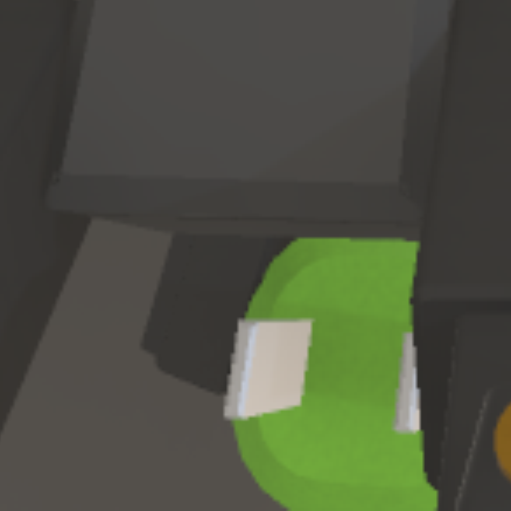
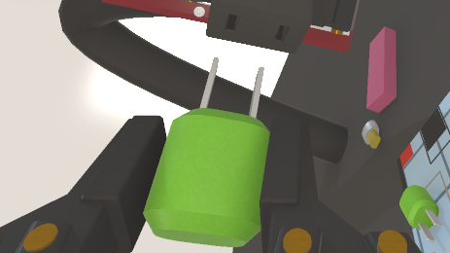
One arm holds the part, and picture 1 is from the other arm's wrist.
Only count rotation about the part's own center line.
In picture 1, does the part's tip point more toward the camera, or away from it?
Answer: Toward

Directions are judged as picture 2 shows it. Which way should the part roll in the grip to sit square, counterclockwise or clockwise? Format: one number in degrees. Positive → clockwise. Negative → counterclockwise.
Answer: -15

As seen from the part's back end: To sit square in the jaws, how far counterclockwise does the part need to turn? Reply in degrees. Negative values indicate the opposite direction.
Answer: 15

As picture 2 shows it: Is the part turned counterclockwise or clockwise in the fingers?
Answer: Clockwise

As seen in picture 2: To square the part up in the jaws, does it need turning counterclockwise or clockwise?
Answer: Counterclockwise
